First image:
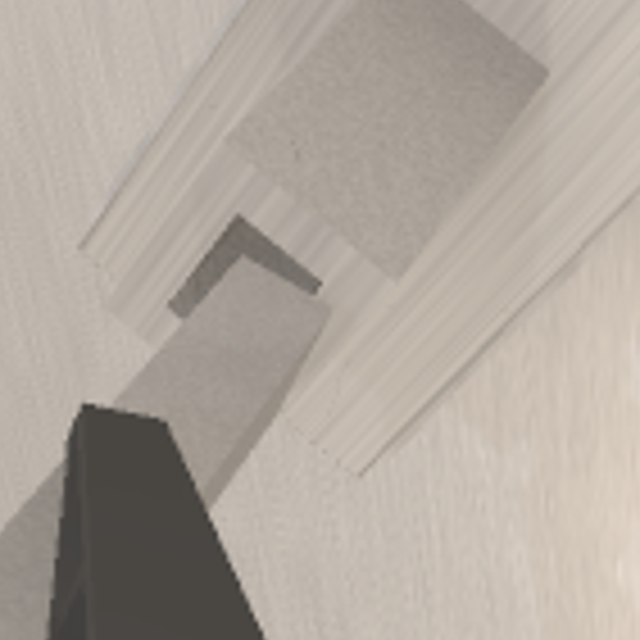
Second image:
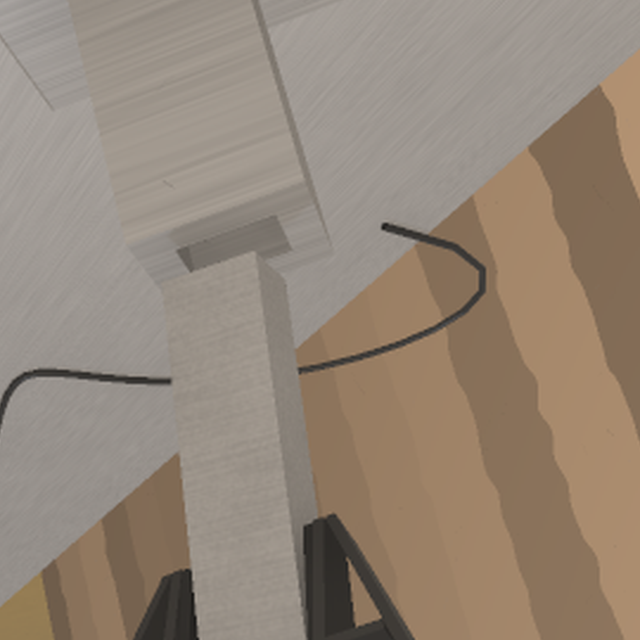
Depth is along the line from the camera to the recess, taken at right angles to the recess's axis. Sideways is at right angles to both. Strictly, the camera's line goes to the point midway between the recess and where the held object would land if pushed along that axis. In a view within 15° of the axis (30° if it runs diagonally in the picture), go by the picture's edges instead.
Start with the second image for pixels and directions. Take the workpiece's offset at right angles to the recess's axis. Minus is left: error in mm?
-2.8 mm
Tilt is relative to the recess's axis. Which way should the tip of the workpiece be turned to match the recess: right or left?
Left
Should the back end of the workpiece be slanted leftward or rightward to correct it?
It should be slanted rightward.
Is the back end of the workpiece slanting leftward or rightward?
It slants leftward.
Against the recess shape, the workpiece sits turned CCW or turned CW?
CCW
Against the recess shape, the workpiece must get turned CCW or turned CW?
CW
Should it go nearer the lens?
No
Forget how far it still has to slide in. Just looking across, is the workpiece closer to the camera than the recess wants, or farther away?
closer
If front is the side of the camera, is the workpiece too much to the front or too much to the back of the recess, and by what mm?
Too much to the front, 3.8 mm.
